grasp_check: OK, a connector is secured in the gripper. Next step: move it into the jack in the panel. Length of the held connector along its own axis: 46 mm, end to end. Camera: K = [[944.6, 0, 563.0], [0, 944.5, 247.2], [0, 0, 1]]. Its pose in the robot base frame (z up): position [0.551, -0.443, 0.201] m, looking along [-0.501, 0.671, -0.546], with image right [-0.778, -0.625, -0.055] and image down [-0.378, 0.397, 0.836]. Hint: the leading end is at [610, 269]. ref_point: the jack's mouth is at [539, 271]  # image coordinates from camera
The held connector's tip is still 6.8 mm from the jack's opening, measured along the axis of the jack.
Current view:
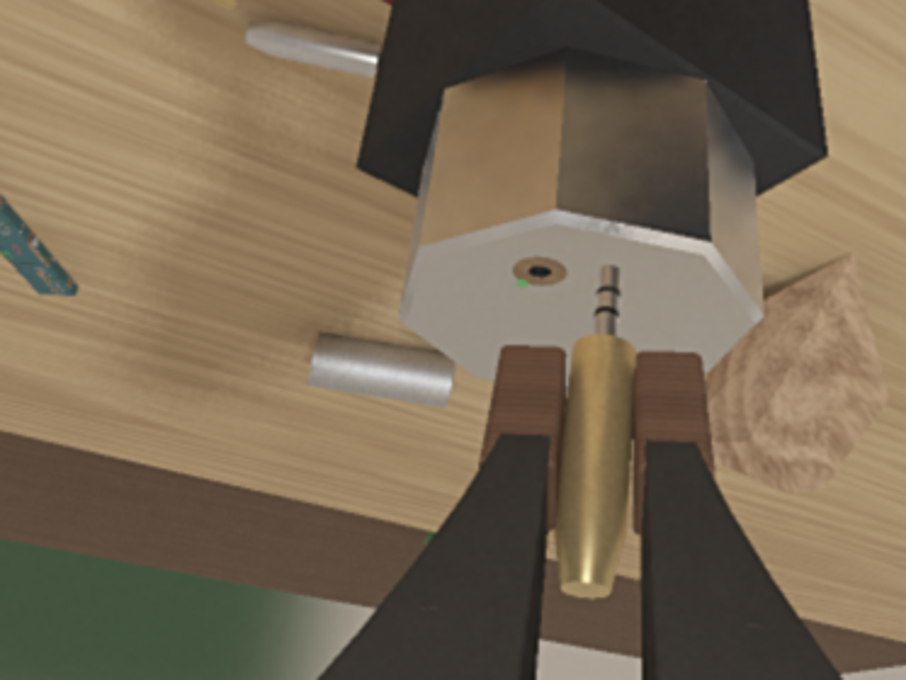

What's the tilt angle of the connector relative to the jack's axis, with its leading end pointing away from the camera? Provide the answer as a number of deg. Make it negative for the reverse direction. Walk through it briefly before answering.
Leading end at [610, 269]
30 mm back along its center line: [595, 460]
If it were straight, that would be at [603, 467]
The difference has a component of 5.8 px toward the camera
At about 2.81 px/mm, that's 5.8 / 2.81 = 2.1 mm
Its tail end leans asin(2.1 / 30) = 4° that way, so its leading end points away from the camera
Answer: 4
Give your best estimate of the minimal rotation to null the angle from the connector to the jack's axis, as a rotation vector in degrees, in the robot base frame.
[-2, -4, 0]
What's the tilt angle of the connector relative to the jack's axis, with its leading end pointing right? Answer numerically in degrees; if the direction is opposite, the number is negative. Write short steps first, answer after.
Leading end at [610, 269]
30 mm back along its center line: [595, 460]
If it were straight, that would be at [603, 467]
The difference has a component of 9.3 px left
At about 7.85 px/mm, that's 9.3 / 7.85 = 1.2 mm
Its tail end leans asin(1.2 / 30) = 2° that way, so its leading end points right
Answer: 2
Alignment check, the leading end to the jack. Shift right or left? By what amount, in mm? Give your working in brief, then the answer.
Leading end at [610, 269], jack at [539, 271]
Gap along the axis ≈ 6.8 mm
Pushed straight in, it lands at [611, 230]
Its miss has a component of 69.1 px right
Scale that way ≈ 6.43 px/mm
Offset = 69.1 / 6.43 = 10.7 mm
Answer: left, 10.7 mm
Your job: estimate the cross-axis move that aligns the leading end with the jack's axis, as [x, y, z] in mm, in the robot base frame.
[0.6, 16.8, 0.0]
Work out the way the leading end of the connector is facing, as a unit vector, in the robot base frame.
[-0.07, 0.03, -1.00]
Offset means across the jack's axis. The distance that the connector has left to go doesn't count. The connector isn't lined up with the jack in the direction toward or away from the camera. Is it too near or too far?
Too near
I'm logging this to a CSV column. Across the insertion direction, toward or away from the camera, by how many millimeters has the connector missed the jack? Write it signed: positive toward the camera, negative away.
12.9
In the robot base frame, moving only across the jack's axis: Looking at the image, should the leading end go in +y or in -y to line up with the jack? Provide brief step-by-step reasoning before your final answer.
Move right ≈ -10.7 mm, along [-0.79, -0.61, 0.00]
Move away from the camera ≈ 12.9 mm, along [-0.61, 0.79, 0.00]
y: -10.7 × -0.61 + 12.9 × 0.79 = 16.7 mm
Answer: +y
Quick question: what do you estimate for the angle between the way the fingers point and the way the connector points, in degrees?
22°
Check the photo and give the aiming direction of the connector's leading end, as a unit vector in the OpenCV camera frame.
[0.09, -0.79, 0.60]
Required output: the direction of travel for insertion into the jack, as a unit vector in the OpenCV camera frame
[0.05, -0.84, 0.55]
